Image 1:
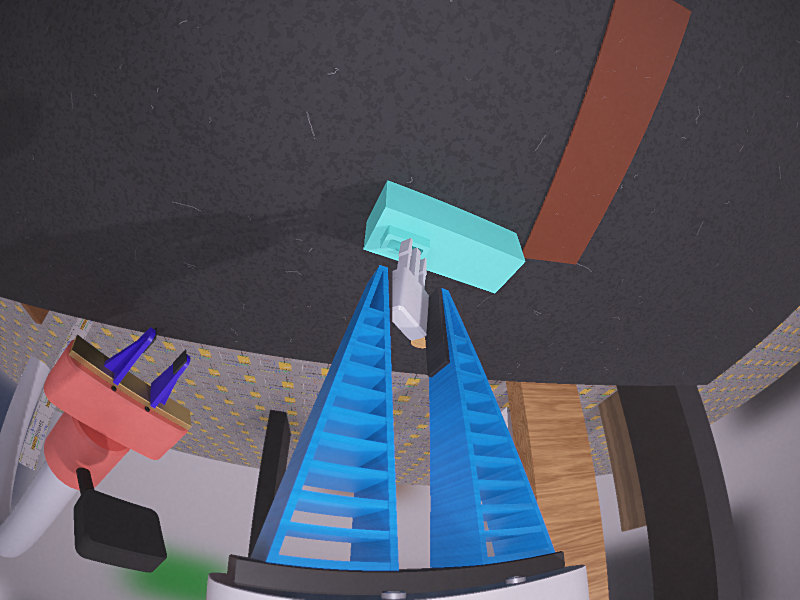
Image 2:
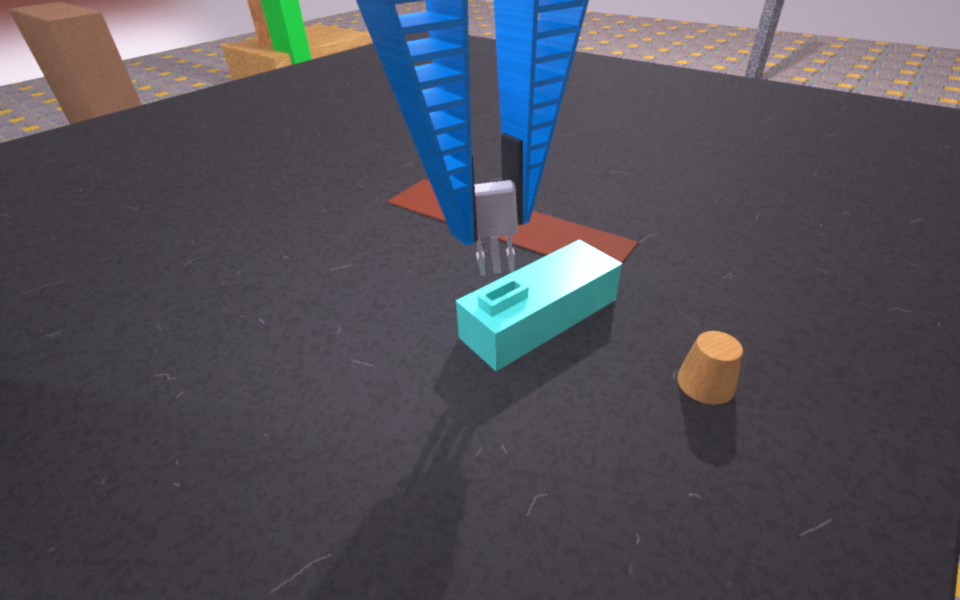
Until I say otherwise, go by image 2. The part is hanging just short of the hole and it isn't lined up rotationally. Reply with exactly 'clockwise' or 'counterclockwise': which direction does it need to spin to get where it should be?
counterclockwise
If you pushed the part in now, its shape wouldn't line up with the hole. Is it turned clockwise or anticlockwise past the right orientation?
It's turned clockwise past it.
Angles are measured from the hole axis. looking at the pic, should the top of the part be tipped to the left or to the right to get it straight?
right
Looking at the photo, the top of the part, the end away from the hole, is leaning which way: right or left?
left
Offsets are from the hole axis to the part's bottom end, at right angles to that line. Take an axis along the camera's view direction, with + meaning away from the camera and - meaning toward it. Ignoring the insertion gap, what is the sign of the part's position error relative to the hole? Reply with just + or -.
+
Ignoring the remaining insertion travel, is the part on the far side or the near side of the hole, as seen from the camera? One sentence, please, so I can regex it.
It is on the far side.
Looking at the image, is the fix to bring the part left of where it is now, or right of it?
The fix is to bring it right.
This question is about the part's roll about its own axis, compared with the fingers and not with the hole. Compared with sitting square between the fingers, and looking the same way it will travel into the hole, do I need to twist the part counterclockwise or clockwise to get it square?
counterclockwise
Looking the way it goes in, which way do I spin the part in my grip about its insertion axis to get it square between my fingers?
Counterclockwise
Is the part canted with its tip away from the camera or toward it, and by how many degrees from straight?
Tip away from the camera, 4°
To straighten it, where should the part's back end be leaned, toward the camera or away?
It should be leaned away from the camera.
